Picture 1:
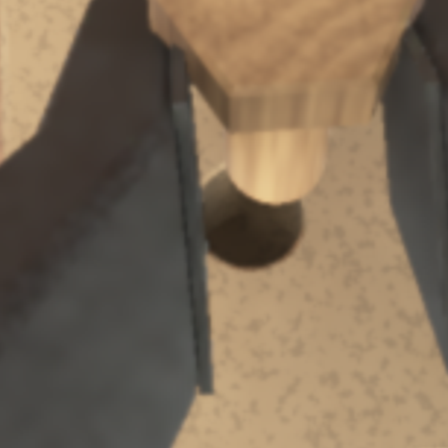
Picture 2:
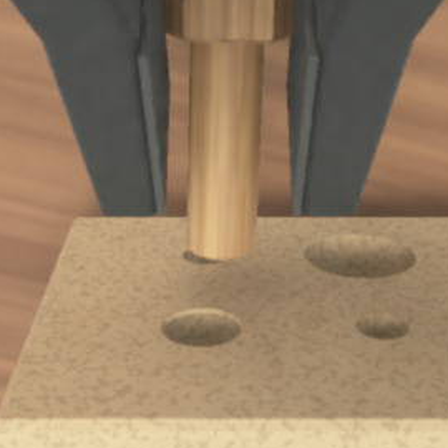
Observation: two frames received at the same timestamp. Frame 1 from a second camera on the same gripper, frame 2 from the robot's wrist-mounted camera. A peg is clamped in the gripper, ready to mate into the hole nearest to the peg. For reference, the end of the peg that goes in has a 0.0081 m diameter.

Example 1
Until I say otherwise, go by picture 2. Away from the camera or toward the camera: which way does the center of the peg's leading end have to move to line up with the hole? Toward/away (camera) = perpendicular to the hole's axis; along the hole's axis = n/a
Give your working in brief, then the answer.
Picture 2: tip at (221, 247), hole at (202, 326)
Picture 1: tip at (274, 154), hole at (249, 213)
Let g be the gap along the axis, d the offset away from picture 2's camera, and s the offset to the right in picture 2
s ≈ 2.3 mm
In picture 2 it looks 9.1 mm out along the axis: 0.89 g + 0.46 d = 9.1
In picture 1 it looks 4.4 mm out along the axis: 0.31 g + 0.95 d + 0.07 s = 4.4
Solving: g = 9.5 mm, d = 1.4 mm
So: Toward

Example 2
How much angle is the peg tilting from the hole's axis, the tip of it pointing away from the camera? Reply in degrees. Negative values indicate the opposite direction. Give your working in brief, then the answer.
Tip at (221, 247)
20 mm back along its center line: (226, 80)
If it were straight, that would be at (221, 79)
The difference has a component of 0.2 px toward the camera
At about 2.11 px/mm, that's 0.2 / 2.11 = 0.1 mm
Its tail end leans asin(0.1 / 20) = 0° that way
So: 0

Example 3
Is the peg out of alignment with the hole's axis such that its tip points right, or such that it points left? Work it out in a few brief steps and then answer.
Tip at (221, 247)
20 mm back along its center line: (226, 80)
If it were straight, that would be at (221, 79)
The difference has a component of 5.1 px right
At about 9.07 px/mm, that's 5.1 / 9.07 = 0.6 mm
Its tail end leans asin(0.6 / 20) = 2° that way, so its tip points left
So: Left
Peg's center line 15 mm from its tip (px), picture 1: (280, 81)
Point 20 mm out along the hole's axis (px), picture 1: (245, 125)
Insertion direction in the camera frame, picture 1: [0.07, 0.53, 0.85]
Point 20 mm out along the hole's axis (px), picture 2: (200, 166)
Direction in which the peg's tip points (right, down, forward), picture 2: [-0.03, 0.95, 0.32]
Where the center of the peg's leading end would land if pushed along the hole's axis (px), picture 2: (221, 321)
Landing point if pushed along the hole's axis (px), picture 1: (274, 194)
